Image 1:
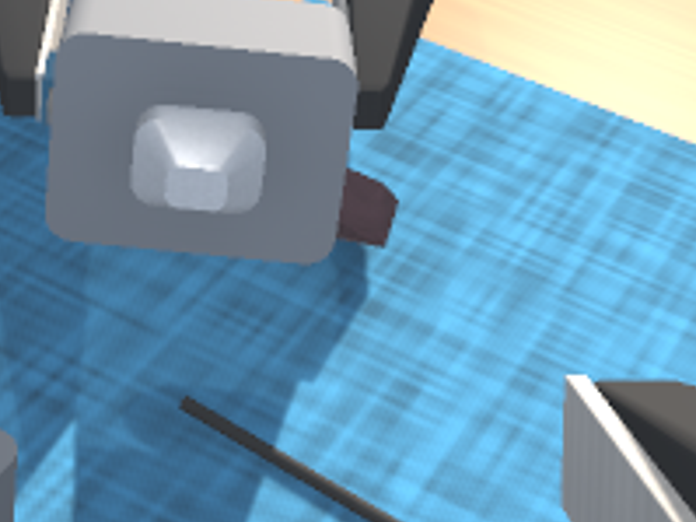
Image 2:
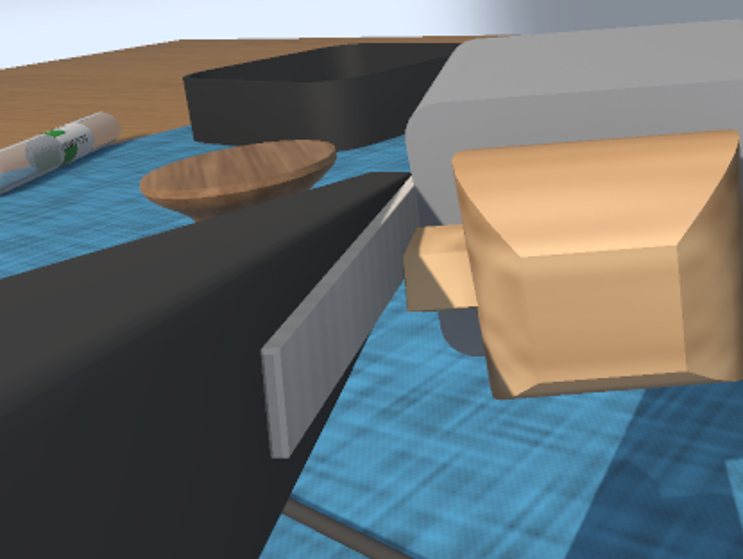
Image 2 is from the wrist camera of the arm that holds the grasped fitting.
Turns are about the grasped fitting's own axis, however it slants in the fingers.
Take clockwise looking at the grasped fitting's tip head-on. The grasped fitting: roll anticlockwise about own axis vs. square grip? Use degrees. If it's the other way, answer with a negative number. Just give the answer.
-4

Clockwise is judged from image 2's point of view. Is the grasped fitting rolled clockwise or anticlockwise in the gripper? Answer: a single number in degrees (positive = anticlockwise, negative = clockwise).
4

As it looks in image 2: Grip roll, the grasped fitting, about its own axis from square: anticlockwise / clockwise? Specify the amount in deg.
4° anticlockwise

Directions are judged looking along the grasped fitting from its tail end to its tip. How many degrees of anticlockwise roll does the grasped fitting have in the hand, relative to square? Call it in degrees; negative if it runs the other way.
4
